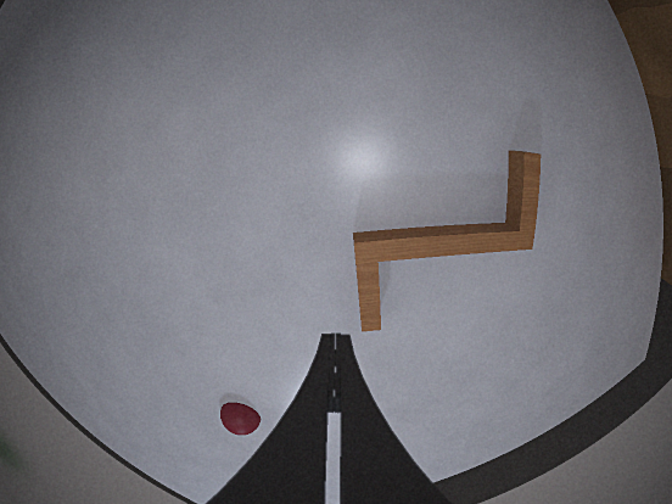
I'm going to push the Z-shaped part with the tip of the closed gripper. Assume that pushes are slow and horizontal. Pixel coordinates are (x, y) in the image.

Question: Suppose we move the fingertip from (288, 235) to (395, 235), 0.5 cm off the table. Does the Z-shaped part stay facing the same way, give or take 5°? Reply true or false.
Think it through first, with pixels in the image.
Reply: In the image, it goes mostly right.
The center of mass is at (448, 239).
The push's line passes through the center of mass.
Pushing right, through the center of mass, slides it with almost no turn.
Answer: true
